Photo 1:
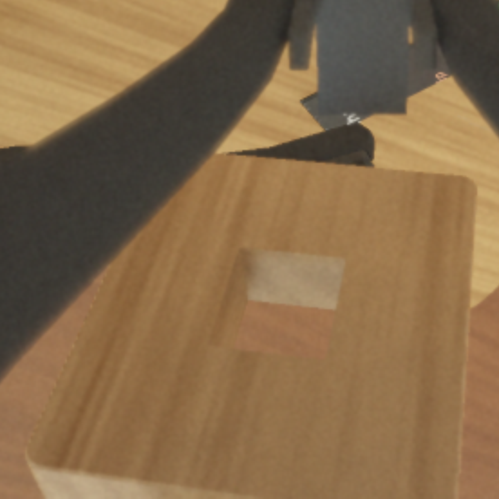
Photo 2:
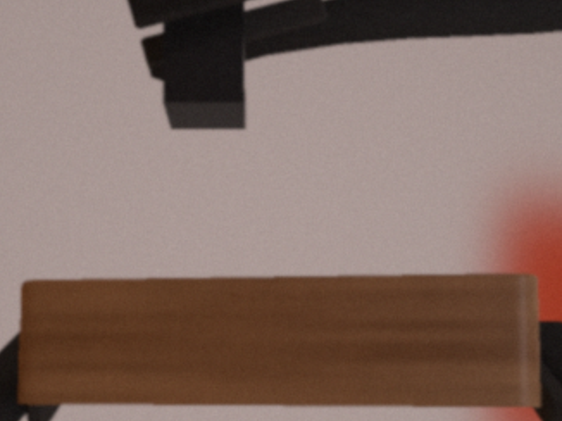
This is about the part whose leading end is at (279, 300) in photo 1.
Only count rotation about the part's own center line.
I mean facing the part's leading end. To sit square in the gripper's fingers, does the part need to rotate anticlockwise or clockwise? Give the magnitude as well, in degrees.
6 degrees anticlockwise
